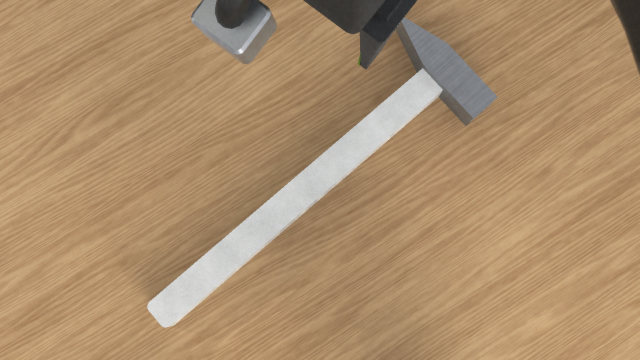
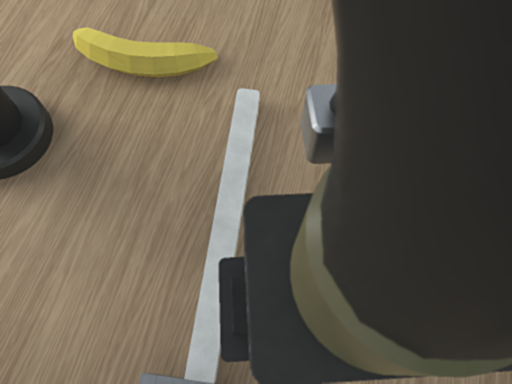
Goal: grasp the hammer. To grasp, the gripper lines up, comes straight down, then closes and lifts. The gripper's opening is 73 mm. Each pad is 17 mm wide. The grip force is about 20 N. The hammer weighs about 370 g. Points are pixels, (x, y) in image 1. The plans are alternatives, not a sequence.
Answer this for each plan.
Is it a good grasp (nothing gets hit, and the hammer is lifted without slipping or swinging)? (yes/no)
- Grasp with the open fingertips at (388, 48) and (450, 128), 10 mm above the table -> yes
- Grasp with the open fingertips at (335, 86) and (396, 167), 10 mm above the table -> yes
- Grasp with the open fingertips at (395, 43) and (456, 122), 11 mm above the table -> no
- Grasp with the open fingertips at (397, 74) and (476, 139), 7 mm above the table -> yes
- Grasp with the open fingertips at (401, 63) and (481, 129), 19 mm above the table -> no
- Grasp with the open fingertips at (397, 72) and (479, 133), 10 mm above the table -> yes
